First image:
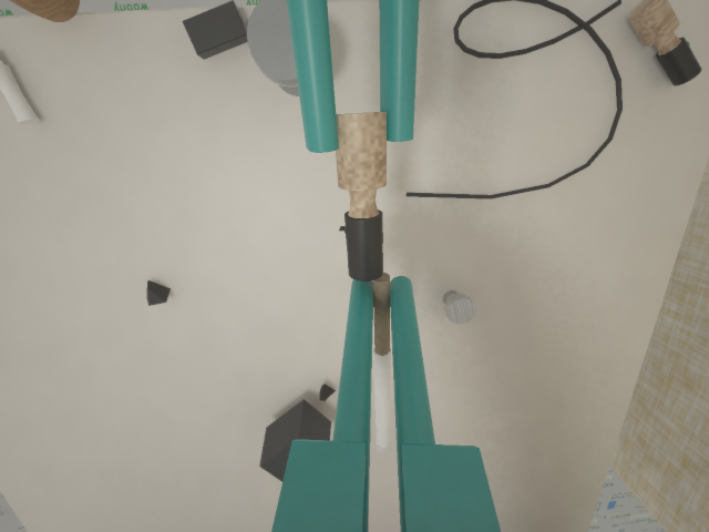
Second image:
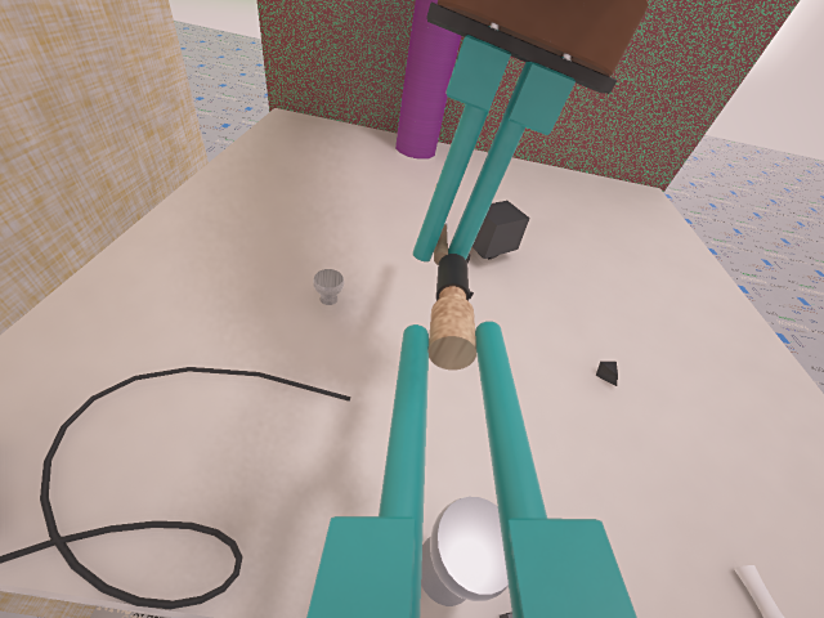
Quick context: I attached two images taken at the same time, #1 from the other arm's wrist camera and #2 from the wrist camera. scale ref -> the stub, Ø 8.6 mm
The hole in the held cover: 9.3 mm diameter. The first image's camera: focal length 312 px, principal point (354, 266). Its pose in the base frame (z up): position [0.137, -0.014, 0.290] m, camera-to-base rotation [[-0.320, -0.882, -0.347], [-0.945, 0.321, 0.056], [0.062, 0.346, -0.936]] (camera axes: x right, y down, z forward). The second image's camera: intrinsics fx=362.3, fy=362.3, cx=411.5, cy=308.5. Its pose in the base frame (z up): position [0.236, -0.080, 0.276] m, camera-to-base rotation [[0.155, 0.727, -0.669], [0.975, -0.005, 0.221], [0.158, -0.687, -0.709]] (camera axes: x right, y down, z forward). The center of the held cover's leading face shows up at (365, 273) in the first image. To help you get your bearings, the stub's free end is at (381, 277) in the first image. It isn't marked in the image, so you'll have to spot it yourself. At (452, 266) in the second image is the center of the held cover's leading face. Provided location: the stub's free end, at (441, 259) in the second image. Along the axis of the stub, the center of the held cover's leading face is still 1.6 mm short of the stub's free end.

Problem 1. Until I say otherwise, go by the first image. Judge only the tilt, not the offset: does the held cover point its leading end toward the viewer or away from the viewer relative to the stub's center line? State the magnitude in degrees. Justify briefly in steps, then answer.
If it were straight, the held cover would be seen about 56° from end-on
It's seen about 62° from end-on
Its tail end leans 62 - 56 = 6° away from the viewer, so its leading end points toward the viewer
Final answer: toward, 6°
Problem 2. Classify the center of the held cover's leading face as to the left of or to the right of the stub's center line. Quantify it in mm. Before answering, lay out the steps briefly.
Leading end at (365, 273), stub at (381, 277)
Gap along the axis ≈ 1.6 mm
Pushed straight on, it lands at (365, 275)
Its miss has a component of 15.4 px to the left
Scale that way ≈ 2.01 px/mm
Offset = 15.4 / 2.01 = 7.7 mm
Final answer: left, 7.7 mm
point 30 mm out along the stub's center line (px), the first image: (380, 221)
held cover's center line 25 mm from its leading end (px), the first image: (363, 225)
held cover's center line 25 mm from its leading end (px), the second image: (452, 290)
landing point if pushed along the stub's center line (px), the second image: (452, 264)
